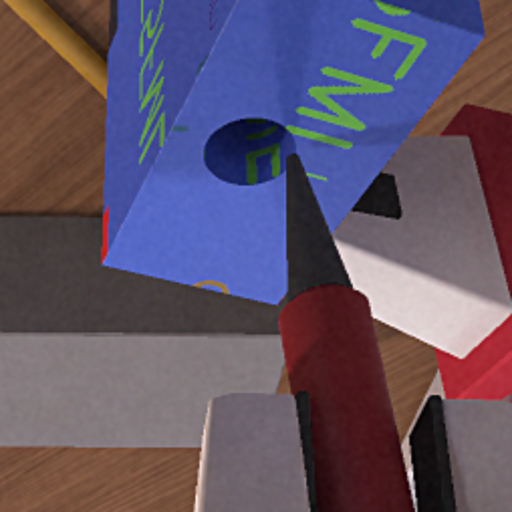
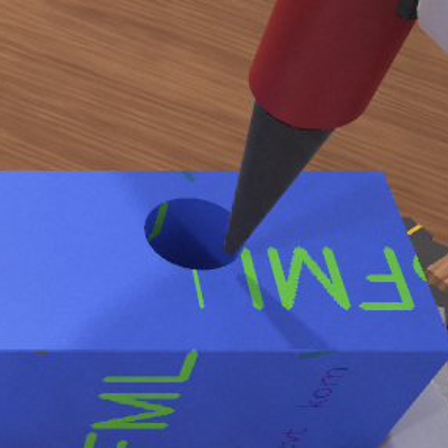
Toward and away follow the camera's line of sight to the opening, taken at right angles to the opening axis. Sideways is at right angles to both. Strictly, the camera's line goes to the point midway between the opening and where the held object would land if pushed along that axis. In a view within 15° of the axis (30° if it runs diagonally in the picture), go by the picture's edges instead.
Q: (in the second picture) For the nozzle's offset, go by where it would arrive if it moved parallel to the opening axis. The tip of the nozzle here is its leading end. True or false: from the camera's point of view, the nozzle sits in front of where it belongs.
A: True
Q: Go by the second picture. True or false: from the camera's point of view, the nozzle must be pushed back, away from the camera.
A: True
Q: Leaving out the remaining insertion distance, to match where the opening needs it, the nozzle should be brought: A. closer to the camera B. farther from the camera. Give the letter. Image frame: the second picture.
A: B
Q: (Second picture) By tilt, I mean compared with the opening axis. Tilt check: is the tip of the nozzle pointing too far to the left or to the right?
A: left
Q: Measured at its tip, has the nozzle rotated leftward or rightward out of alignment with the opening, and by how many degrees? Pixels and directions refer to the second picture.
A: Leftward, 3°
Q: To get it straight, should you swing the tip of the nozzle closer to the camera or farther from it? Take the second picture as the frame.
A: closer
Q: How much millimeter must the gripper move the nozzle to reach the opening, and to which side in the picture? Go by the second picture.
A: 3.2 mm to the left
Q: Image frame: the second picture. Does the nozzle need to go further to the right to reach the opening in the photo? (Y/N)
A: N
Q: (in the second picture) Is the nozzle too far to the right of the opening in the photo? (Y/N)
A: Y
